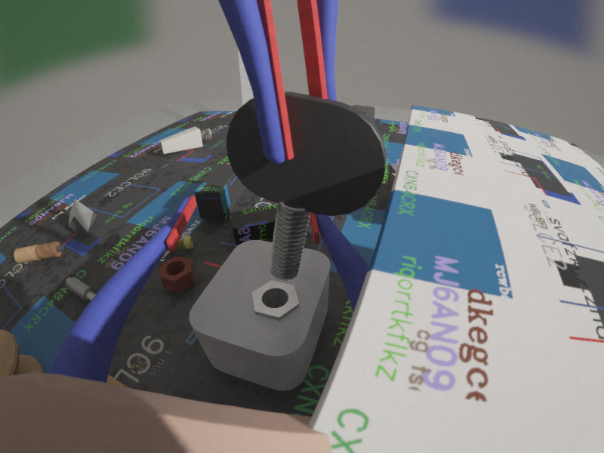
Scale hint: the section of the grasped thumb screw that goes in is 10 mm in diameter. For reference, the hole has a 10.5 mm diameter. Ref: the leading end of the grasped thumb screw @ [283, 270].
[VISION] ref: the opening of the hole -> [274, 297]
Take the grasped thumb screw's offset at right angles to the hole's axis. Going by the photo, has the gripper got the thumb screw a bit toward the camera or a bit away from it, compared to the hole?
A bit toward the camera, 5.0 mm.
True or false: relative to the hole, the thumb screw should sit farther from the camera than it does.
True
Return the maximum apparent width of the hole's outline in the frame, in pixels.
27
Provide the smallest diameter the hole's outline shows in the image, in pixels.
20
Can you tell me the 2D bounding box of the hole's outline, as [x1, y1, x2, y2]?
[261, 288, 288, 308]
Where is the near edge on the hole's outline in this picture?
[275, 308]
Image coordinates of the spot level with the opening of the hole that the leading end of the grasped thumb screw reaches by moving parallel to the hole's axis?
[287, 306]
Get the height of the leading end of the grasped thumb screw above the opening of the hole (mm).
19.0
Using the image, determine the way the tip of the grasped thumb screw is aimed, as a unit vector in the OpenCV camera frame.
[-0.15, 0.83, 0.53]
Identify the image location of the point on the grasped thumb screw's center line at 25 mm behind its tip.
[294, 206]
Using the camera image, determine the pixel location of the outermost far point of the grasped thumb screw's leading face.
[282, 261]
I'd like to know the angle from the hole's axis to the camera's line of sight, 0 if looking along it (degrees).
41
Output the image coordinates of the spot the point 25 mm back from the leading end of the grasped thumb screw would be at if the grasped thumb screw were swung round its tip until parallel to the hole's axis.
[278, 206]
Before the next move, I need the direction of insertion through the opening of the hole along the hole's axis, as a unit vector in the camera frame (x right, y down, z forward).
[0.03, 0.83, 0.56]
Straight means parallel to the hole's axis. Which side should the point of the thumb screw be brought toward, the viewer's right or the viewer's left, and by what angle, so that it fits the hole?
The viewer's right, 11°
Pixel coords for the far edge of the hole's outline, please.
[274, 288]
